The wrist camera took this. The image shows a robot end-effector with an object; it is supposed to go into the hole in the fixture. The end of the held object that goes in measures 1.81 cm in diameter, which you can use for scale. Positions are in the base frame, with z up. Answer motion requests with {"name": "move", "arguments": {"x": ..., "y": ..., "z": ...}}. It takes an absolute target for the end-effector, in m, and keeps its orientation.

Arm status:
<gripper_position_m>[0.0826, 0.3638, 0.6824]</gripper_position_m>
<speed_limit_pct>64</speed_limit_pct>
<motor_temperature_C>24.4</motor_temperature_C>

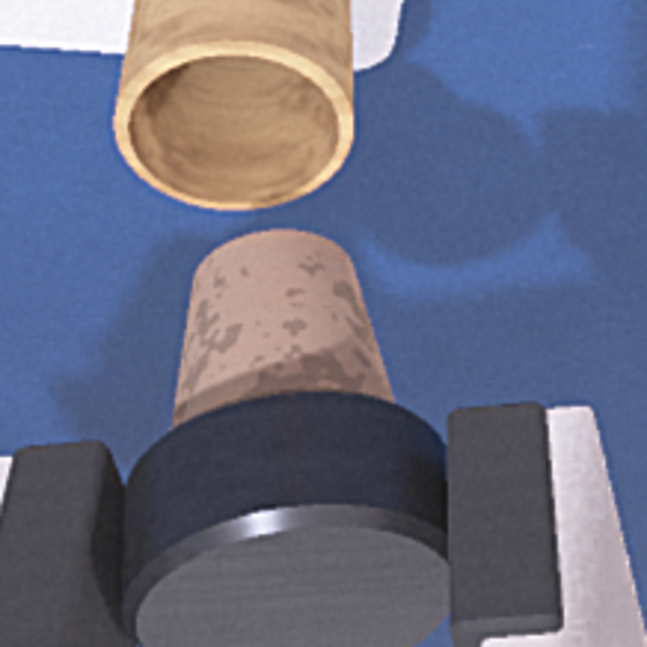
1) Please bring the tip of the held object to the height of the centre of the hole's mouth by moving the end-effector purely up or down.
{"name": "move", "arguments": {"x": 0.0826, "y": 0.3638, "z": 0.6734}}
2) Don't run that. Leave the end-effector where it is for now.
{"name": "move", "arguments": {"x": 0.0826, "y": 0.3638, "z": 0.6824}}
